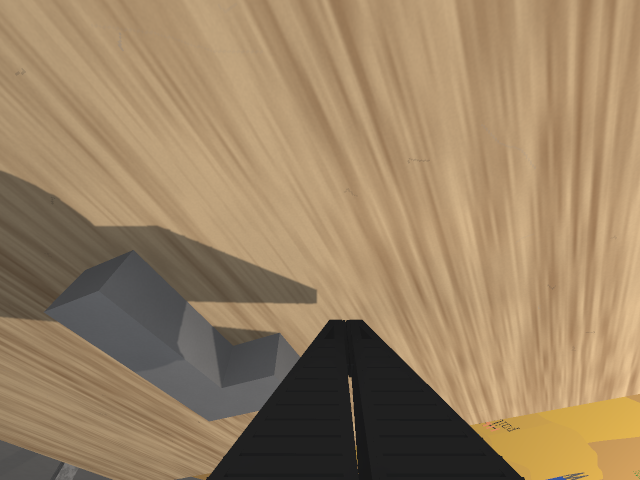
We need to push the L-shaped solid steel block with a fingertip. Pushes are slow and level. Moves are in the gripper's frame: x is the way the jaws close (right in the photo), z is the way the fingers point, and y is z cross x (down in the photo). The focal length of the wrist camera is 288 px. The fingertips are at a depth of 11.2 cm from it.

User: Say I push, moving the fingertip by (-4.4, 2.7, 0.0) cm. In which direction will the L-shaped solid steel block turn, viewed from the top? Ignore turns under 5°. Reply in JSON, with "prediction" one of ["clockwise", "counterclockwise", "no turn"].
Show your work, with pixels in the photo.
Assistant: The push goes from (345, 326) to (243, 365).
In the photo, it goes mostly left.
The center of mass is at (198, 354). Projected to the push's height, it's at (196, 358).
The push's line passes below the center of mass.
Pushing left, below the center of mass, turns it clockwise.
Answer: {"prediction": "clockwise"}
